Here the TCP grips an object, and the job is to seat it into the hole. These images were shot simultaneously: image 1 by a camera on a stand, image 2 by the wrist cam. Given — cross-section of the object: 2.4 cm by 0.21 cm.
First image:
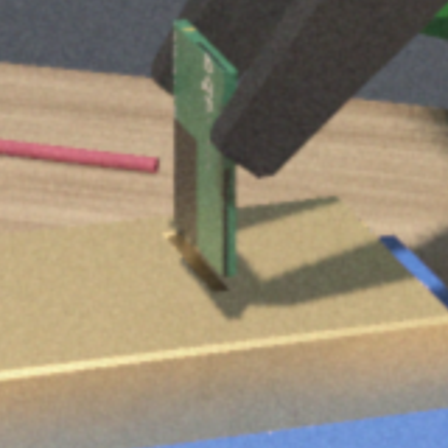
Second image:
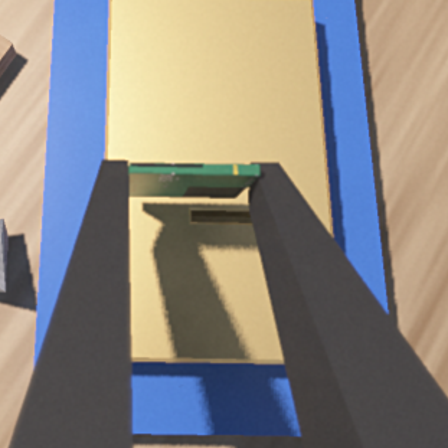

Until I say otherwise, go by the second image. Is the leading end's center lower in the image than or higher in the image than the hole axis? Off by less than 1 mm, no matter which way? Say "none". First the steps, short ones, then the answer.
Leading end at [181, 193], hole at [244, 216]
Gap along the axis ≈ 8.4 mm
Pushed straight in, it lands at [178, 198]
Its miss has a component of 18.3 px up in the image
Scale that way ≈ 4.47 px/mm
Offset = 18.3 / 4.47 = 4.1 mm
Answer: Higher
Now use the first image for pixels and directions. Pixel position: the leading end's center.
[204, 248]
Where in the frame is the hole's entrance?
[197, 260]
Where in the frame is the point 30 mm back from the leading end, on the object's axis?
[204, 58]
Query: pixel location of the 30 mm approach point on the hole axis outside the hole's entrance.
[198, 76]
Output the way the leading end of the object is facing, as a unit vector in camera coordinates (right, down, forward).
[0.00, 0.93, 0.37]
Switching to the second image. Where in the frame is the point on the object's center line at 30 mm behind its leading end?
[193, 170]
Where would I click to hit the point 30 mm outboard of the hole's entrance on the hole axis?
[268, 199]
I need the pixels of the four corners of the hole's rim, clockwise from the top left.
[191, 209], [297, 211], [298, 223], [191, 221]
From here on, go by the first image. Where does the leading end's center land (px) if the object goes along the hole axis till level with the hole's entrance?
[204, 300]
